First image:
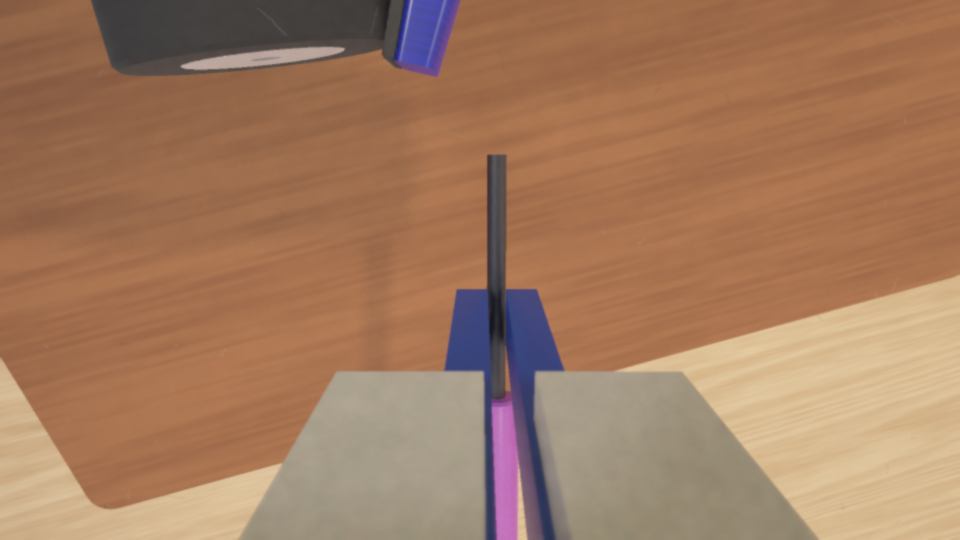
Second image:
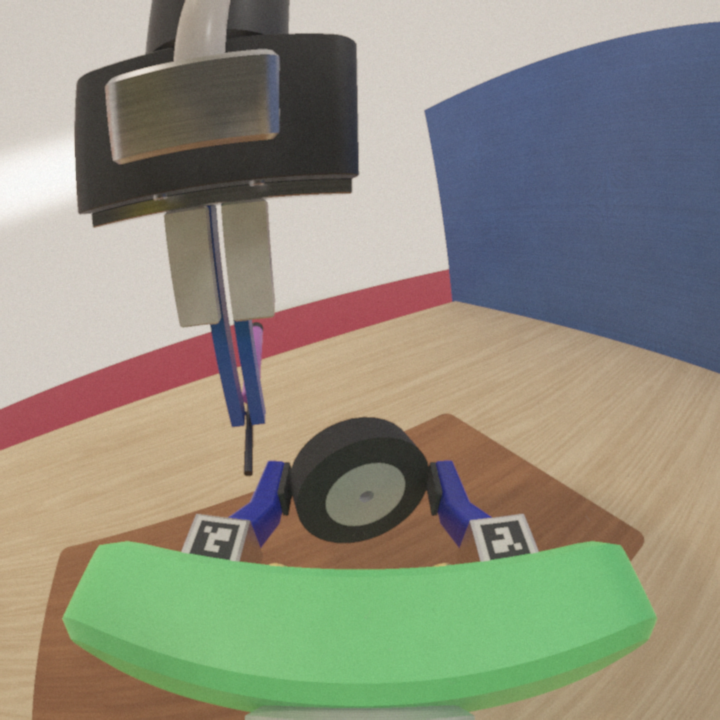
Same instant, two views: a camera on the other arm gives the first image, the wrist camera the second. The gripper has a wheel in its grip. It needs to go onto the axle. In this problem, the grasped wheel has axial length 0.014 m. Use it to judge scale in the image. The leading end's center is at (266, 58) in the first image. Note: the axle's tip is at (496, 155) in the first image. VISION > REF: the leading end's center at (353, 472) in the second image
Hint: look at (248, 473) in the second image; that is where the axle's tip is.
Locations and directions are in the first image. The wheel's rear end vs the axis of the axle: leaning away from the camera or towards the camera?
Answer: towards
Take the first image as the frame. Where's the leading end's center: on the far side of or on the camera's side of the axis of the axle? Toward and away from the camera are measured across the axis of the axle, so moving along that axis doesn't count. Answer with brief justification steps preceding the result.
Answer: The first image: leading end at (266, 58), axle at (496, 155)
The second image: leading end at (353, 472), axle at (248, 473)
Let g be the gap along the axis, d the offset away from the first image's camera, and s the offset to the right in the first image
s ≈ -42.6 mm
In the first image it looks 16.8 mm out along the axis: 1.0 g - 0.08 d - 0.02 s = 16.8
In the second image it looks -1.1 mm out along the axis: 0.77 g + 0.59 d + 0.23 s = -1.1
Solving: g = 15.5 mm, d = -5.5 mm
Answer: camera's side
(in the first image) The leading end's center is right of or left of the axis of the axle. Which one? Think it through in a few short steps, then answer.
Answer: Leading end at (266, 58), axle at (496, 155)
Gap along the axis ≈ 15.7 mm
Pushed straight on, it lands at (270, 149)
Its miss has a component of 226.1 px left
Scale that way ≈ 5.3 px/mm
Offset = 226.1 / 5.3 = 42.7 mm
Answer: left
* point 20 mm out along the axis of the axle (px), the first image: (497, 52)
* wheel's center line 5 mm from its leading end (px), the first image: (259, 28)
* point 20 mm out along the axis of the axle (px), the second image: (248, 513)
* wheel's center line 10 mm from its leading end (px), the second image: (362, 489)
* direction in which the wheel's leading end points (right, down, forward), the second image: [-0.33, -0.34, 0.88]
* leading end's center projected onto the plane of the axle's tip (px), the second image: (345, 441)
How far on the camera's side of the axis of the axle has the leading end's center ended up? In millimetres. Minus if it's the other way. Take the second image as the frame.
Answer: 14.0
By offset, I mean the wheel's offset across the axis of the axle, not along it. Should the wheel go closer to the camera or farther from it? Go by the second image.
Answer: Farther
